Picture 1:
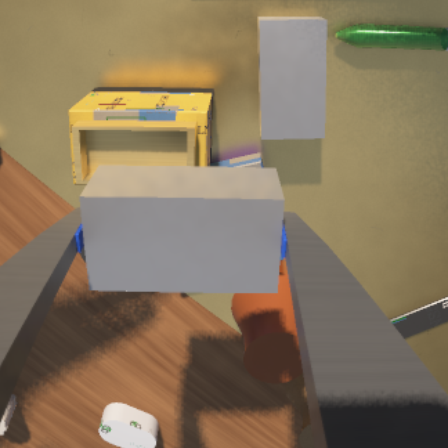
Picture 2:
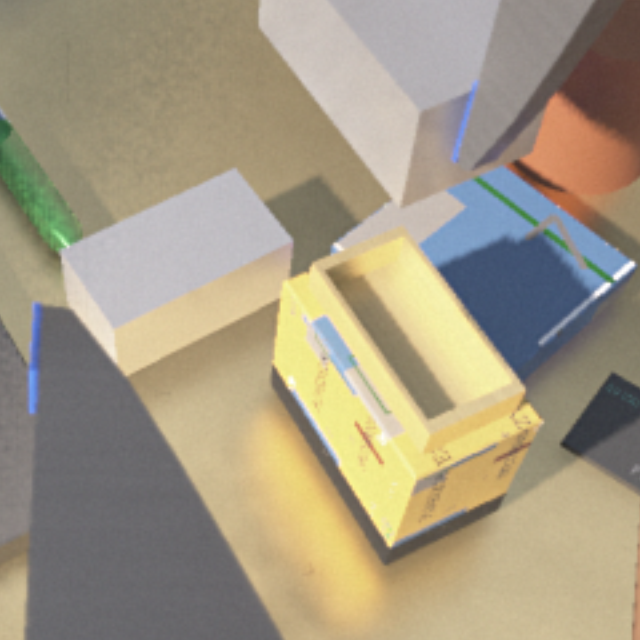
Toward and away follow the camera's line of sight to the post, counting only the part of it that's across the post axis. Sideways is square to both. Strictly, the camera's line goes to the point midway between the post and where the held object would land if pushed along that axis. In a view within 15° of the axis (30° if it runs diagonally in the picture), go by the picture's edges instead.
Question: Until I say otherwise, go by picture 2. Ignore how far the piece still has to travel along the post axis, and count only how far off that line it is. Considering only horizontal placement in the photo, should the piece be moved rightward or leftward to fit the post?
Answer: It should be moved rightward.
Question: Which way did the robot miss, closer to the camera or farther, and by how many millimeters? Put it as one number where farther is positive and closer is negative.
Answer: +18 mm
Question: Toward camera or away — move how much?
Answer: 18 mm toward the camera.
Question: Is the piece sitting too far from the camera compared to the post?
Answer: Yes
